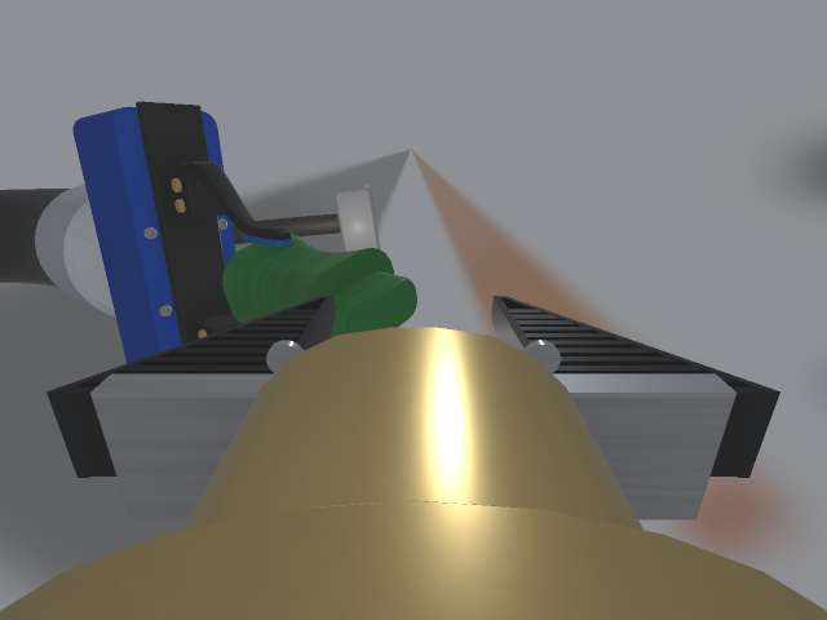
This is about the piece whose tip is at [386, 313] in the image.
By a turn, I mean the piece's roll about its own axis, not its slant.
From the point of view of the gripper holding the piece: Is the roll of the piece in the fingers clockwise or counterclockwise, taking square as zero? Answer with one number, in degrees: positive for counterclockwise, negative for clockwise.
-14

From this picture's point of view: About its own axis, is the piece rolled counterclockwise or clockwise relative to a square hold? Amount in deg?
14° counterclockwise

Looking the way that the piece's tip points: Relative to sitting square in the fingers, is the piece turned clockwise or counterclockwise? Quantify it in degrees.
14° clockwise

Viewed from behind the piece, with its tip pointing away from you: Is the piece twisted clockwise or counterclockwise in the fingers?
Clockwise
